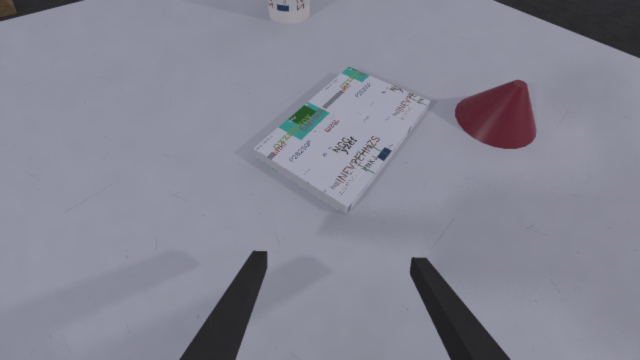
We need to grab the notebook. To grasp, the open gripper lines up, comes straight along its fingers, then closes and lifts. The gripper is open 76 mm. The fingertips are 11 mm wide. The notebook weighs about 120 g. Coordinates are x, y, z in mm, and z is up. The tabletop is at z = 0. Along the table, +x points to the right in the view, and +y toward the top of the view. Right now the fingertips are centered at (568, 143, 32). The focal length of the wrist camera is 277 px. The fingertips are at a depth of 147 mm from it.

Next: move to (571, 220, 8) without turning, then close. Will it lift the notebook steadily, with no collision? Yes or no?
No
